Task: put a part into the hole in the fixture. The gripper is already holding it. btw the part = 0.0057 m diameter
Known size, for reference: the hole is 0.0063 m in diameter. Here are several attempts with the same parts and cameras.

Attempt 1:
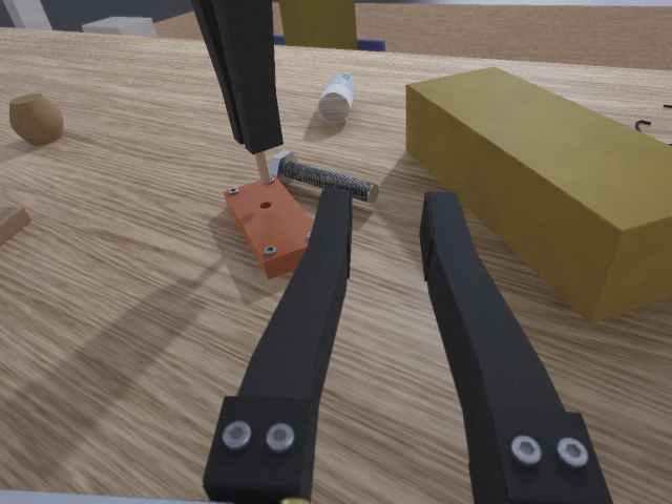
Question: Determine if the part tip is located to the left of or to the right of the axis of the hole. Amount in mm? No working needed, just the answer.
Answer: 3.2 mm right
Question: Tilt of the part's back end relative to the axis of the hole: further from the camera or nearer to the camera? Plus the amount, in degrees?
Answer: 2° further
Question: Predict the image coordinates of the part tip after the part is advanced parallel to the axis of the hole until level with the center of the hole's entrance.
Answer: (269, 199)
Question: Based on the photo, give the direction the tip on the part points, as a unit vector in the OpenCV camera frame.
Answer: [0.11, 0.81, 0.58]

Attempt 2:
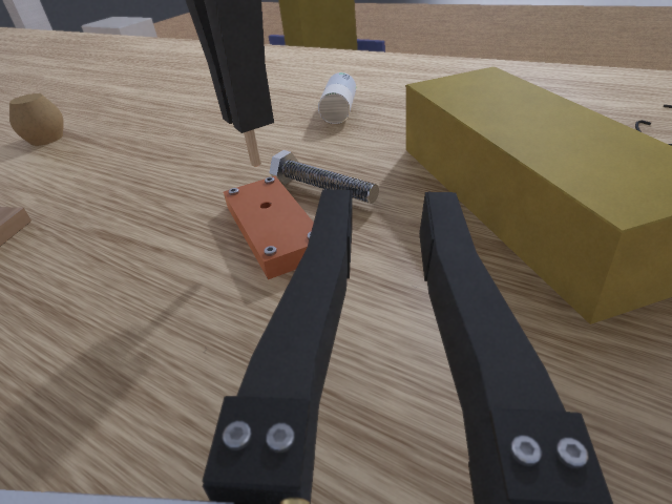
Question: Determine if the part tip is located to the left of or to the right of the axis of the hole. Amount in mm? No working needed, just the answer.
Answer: 0.0 mm
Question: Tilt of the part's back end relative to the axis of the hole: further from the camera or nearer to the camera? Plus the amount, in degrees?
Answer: 0°
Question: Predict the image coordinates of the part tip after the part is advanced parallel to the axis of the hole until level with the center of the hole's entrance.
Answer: (265, 205)
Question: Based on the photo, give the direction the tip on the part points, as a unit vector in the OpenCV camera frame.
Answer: [0.09, 0.79, 0.60]

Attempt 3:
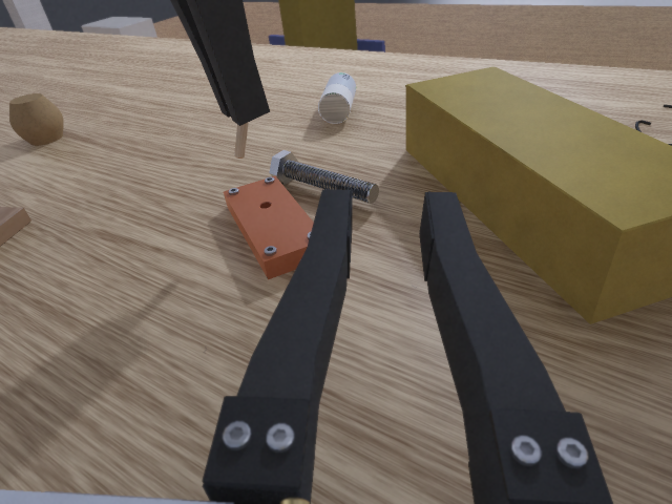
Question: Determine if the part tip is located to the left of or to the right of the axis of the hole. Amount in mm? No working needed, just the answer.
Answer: 8.1 mm left
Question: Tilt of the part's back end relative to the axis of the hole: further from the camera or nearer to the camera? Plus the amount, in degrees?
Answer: 6° further
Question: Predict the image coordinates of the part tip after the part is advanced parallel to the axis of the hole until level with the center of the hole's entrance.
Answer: (249, 200)
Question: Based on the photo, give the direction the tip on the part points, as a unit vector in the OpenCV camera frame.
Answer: [-0.20, 0.88, 0.44]

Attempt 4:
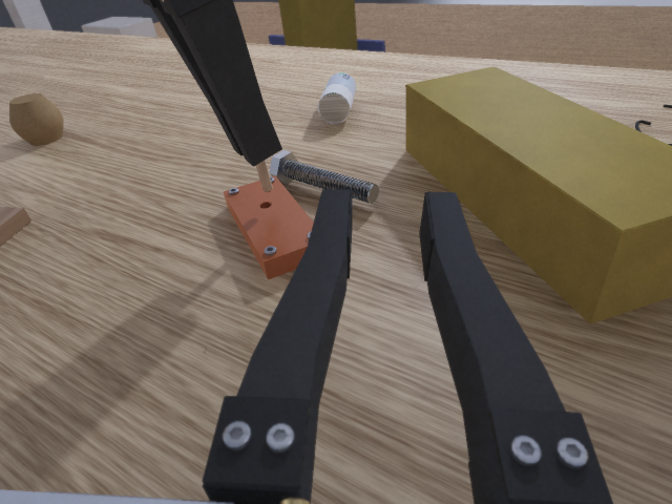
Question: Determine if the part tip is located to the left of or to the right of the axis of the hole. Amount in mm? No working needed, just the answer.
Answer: 3.3 mm right
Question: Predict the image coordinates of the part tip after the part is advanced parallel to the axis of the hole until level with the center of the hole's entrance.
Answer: (271, 205)
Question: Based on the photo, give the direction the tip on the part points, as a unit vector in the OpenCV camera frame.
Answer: [0.16, 0.78, 0.60]

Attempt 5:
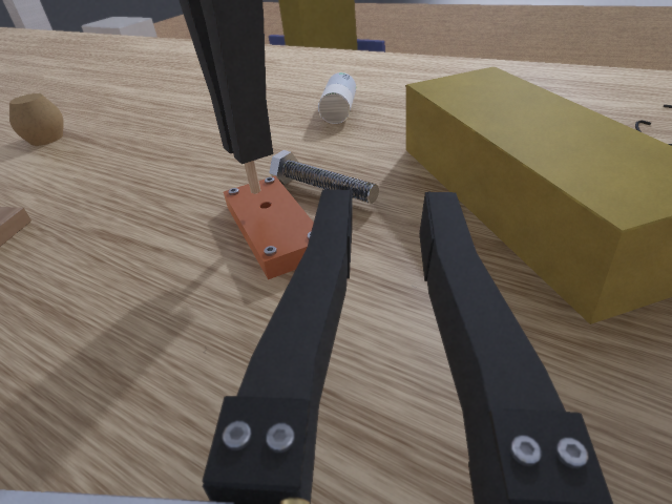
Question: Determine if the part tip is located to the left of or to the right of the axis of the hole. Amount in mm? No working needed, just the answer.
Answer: 3.4 mm left
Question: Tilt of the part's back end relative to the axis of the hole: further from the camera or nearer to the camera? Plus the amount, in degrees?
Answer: 0°
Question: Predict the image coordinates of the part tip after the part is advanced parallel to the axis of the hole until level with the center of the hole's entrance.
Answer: (259, 207)
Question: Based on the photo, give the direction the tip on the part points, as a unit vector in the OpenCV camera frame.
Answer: [0.09, 0.79, 0.60]

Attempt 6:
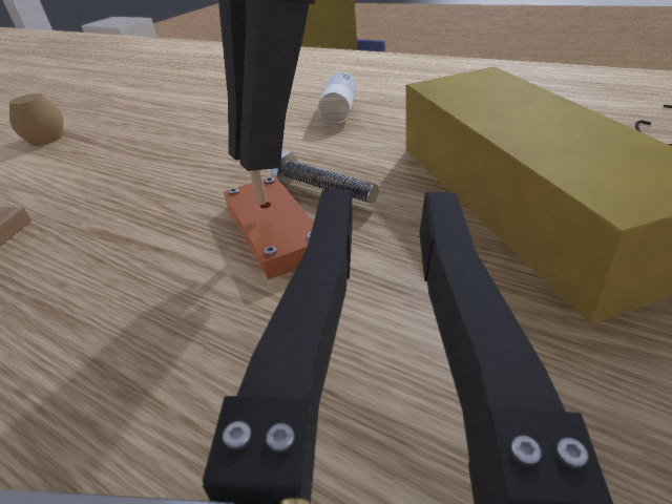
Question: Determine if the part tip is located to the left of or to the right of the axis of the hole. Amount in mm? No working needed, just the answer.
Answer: 1.4 mm left
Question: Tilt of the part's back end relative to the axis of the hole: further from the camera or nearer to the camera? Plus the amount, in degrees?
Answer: 3° further
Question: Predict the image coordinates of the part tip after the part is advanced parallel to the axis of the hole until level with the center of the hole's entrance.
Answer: (264, 213)
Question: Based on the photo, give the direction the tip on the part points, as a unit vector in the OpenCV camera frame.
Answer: [0.11, 0.82, 0.56]
